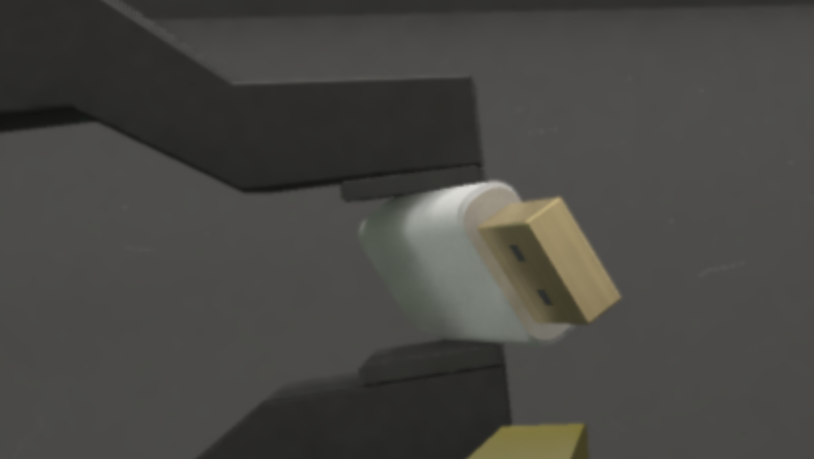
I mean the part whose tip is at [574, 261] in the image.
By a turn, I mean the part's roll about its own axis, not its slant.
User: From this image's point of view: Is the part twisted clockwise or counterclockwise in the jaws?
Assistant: Counterclockwise
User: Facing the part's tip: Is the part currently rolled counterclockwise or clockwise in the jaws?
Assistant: Counterclockwise
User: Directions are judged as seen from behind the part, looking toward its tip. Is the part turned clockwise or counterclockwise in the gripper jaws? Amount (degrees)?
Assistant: Clockwise, 26.4°
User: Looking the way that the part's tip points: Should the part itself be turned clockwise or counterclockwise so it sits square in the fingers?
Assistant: Counterclockwise
